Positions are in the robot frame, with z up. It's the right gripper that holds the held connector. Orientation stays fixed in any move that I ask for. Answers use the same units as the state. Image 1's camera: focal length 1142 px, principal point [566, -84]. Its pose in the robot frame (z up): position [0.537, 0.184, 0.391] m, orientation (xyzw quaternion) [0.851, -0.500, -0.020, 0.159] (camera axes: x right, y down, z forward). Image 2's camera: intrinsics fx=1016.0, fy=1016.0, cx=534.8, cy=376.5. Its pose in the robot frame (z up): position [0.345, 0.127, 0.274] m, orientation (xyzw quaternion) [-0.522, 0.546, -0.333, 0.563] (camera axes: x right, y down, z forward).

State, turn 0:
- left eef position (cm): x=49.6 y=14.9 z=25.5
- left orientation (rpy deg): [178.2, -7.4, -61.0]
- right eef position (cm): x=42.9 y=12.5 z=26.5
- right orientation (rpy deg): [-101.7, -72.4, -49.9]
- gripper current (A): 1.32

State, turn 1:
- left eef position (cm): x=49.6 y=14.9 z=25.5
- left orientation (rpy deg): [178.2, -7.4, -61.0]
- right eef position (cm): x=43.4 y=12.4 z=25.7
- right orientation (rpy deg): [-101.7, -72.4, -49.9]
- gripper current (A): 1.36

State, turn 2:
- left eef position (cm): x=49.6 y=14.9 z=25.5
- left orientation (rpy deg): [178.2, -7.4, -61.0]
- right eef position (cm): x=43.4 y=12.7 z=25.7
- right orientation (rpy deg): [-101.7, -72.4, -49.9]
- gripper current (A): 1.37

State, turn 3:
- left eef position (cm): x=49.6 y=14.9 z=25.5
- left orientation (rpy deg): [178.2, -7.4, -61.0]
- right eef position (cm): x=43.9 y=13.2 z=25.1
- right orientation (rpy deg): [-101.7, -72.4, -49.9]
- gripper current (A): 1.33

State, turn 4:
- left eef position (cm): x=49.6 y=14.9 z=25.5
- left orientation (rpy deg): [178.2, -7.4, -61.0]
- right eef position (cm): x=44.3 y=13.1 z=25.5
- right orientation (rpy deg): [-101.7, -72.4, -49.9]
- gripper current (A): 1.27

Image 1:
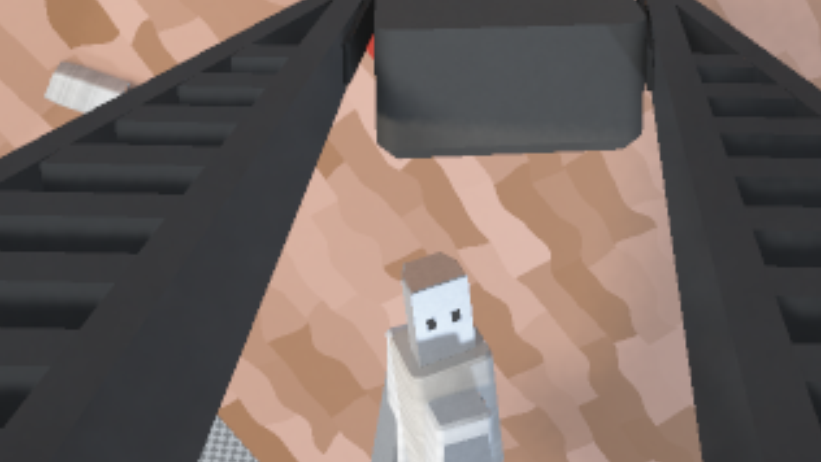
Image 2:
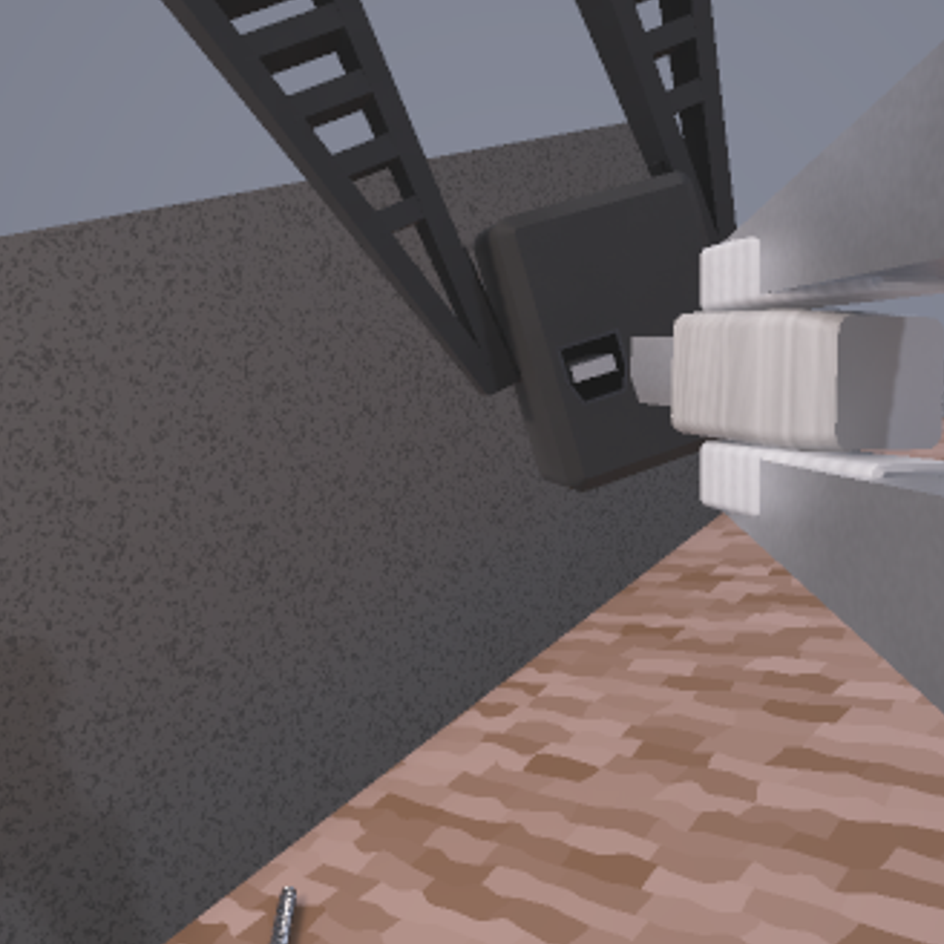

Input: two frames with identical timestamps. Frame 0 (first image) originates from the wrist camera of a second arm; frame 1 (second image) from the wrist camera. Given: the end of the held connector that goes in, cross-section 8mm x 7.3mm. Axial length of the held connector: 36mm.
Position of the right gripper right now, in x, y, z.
x=44.3 y=13.1 z=25.5
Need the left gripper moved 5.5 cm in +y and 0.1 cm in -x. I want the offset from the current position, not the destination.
x=-0.1 y=5.5 z=0.0
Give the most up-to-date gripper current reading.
1.27 A
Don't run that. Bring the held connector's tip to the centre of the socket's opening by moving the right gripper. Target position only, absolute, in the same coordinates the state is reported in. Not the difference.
x=46.7 y=14.2 z=25.3
